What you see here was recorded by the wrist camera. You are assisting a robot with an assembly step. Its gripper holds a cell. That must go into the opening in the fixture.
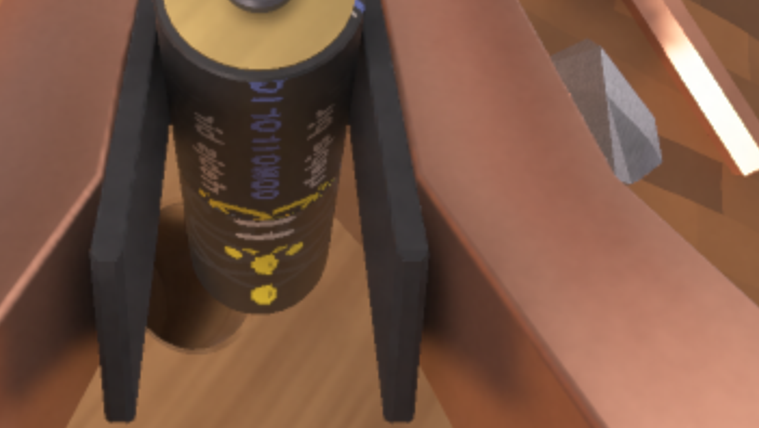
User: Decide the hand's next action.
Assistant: Swing the cell's rear end 18° toward the bottom of the picture and 23° away from the viewer, pivoting on its tip. Shift the cell 3.1 mm toward the viewer. Then push it straight in.
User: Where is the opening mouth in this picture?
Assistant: (195, 272)
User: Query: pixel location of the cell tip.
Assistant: (259, 245)
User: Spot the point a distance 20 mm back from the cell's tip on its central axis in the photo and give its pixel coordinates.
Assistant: (259, 166)
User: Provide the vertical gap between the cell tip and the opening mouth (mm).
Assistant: 9.7
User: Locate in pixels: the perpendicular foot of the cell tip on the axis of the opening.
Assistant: (235, 258)
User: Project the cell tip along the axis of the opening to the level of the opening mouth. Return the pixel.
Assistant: (218, 260)
